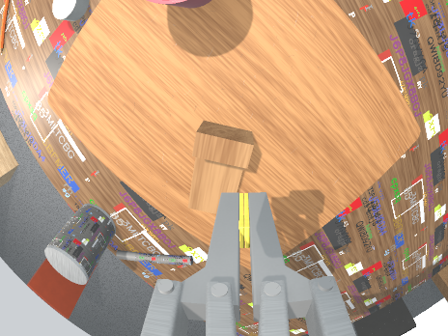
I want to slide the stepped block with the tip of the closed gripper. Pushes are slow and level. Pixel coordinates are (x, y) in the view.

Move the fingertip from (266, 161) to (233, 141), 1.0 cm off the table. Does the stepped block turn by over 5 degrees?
Yes.
